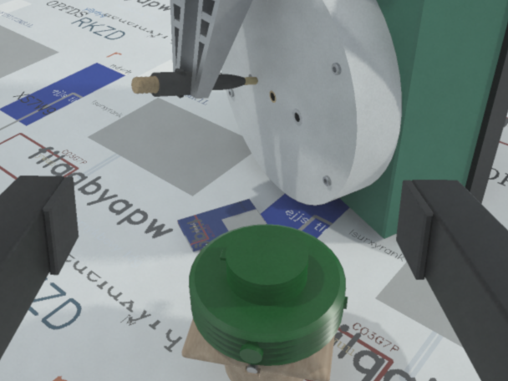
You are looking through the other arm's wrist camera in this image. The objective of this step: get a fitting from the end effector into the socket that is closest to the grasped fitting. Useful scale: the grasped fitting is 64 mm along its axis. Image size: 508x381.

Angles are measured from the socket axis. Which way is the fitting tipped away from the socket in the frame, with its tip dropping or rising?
dropping

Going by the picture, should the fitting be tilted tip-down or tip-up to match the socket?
tip-up

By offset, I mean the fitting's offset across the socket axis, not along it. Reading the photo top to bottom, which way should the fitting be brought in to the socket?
Toward the top

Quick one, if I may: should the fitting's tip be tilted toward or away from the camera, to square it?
Toward

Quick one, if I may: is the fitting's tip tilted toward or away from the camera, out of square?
Away

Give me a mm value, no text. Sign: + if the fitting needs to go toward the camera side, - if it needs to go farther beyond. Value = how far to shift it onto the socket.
-6

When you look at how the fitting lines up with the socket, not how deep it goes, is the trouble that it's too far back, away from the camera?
No

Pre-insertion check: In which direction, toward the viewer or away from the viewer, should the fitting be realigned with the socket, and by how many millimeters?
Away from the viewer, 6 mm
